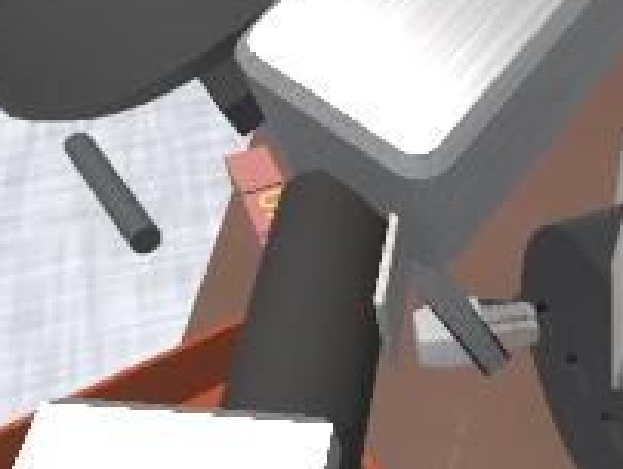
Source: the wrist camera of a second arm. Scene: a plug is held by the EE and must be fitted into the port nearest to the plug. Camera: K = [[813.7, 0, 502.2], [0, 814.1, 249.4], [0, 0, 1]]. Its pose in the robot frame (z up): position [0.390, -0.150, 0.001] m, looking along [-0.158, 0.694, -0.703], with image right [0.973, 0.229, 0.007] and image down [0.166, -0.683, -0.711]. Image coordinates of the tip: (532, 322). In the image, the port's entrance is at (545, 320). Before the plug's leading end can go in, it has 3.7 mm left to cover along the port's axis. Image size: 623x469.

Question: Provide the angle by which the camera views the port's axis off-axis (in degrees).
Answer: 72 degrees

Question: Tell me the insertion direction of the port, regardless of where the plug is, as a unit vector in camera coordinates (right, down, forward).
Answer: [0.92, -0.27, 0.28]

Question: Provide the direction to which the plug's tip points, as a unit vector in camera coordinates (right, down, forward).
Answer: [0.98, -0.12, 0.18]

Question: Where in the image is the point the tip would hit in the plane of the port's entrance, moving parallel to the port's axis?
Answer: (544, 318)

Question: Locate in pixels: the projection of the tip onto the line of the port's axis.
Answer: (534, 324)

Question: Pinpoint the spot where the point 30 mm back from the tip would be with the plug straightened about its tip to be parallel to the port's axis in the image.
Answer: (436, 353)

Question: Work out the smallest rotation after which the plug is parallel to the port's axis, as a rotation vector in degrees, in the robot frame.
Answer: [1, -2, 10]

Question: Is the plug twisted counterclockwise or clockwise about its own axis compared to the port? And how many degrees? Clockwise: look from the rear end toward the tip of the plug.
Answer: Hard to tell from this view: somewhere between 4 degrees clockwise and 32 degrees counterclockwise. A closer look or another angle would help.

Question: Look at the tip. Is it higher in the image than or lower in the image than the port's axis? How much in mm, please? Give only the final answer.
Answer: Higher, 0.7 mm

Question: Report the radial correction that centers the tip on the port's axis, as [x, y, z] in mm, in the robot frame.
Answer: [0.5, -0.7, 0.0]

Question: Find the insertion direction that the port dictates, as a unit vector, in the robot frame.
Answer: [0.81, 0.59, 0.00]

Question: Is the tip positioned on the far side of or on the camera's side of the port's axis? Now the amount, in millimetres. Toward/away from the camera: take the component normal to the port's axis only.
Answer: Hard to tell from this view: somewhere between 7.0 mm to the camera's side and 6.0 mm to the far side. I'd look again from closer, or from another side.

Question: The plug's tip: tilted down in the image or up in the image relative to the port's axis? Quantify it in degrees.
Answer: Down, 10 degrees

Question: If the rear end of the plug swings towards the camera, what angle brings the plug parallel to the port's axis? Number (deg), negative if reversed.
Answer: 5
